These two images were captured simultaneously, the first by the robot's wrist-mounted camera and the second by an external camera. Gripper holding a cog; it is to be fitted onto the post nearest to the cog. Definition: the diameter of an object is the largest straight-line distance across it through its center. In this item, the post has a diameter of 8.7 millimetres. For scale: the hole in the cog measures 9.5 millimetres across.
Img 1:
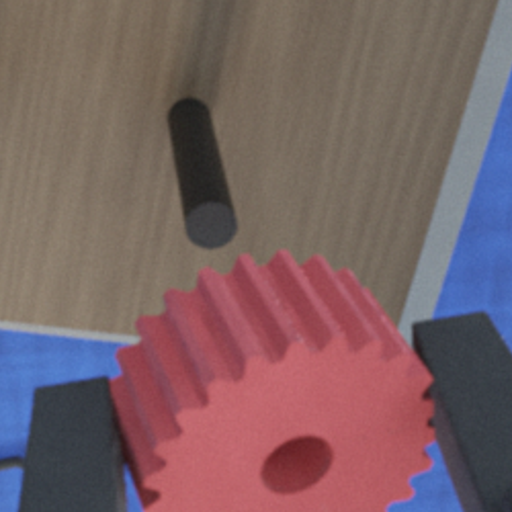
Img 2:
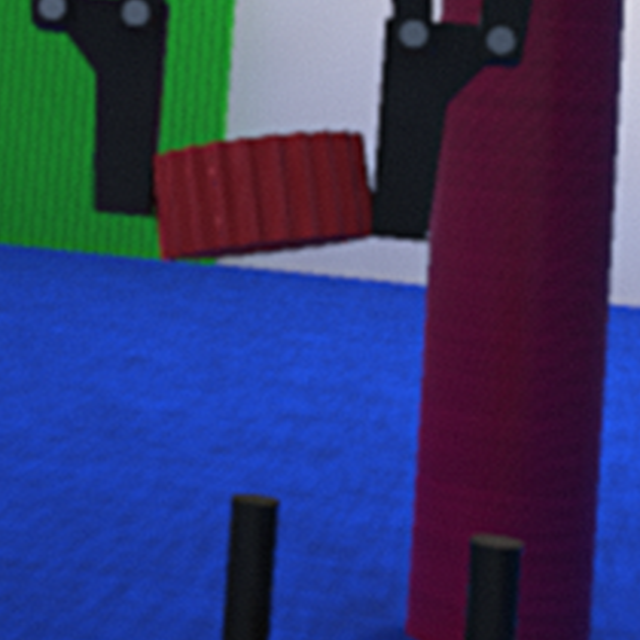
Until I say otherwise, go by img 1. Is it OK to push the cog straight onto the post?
No. Tilt the cog's rear end 11 deg left and 8 deg to the near side, pivoting on its leading end. Move the cog 0.8 mm left and 0.9 mm to the far side. Then push it straight on.
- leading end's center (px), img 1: (247, 372)
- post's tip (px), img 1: (211, 226)
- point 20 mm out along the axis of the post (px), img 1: (224, 287)
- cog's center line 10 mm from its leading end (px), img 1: (274, 422)
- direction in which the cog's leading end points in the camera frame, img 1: [-0.30, -0.54, 0.79]
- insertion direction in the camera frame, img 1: [-0.08, -0.47, 0.88]
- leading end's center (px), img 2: (268, 247)
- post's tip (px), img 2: (255, 498)
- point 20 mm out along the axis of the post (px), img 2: (263, 385)
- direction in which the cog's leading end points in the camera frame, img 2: [0.10, 0.97, -0.21]
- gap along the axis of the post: 44.3 mm
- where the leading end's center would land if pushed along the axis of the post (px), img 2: (251, 499)
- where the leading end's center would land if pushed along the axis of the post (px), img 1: (214, 220)
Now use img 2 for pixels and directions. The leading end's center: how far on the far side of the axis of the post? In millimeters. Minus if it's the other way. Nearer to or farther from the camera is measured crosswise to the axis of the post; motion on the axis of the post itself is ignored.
-1.0
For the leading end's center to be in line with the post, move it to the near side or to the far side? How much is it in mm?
1.0 mm to the far side
